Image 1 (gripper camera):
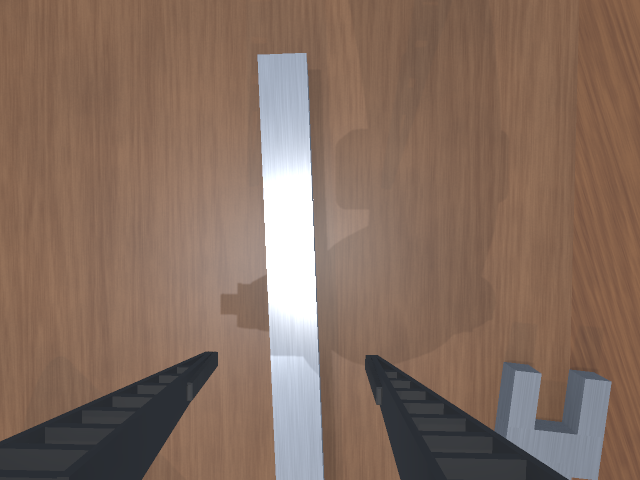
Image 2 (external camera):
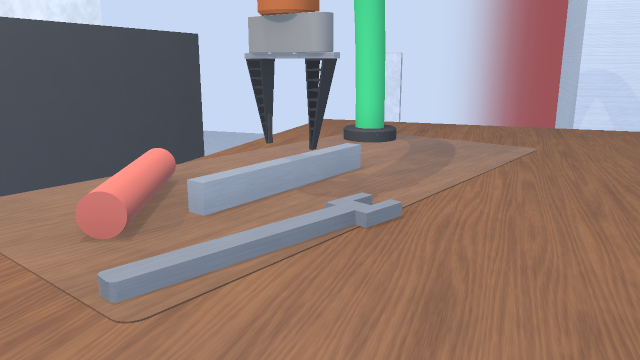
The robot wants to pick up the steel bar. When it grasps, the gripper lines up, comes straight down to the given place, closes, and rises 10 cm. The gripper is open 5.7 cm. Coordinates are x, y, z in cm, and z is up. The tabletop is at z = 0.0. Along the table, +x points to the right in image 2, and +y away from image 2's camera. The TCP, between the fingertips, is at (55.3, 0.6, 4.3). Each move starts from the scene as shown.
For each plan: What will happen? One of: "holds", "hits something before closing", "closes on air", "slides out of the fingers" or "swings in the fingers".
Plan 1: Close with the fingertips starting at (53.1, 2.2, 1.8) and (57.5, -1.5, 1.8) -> holds
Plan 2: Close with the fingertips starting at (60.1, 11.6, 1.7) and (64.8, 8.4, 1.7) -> swings in the fingers
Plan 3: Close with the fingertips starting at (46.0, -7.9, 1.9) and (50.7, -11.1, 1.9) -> swings in the fingers
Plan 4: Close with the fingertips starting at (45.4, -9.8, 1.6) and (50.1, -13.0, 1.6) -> closes on air
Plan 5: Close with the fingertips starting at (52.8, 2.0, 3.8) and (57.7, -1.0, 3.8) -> closes on air
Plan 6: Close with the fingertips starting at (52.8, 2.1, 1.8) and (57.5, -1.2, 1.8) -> holds
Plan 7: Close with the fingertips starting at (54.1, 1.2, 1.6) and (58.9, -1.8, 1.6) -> holds
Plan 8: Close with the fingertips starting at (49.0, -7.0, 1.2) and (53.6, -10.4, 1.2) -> hits something before closing
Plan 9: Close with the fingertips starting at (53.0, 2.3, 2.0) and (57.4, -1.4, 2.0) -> holds
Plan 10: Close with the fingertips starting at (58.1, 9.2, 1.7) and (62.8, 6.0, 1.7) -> swings in the fingers
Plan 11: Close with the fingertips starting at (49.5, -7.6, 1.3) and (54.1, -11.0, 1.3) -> hits something before closing
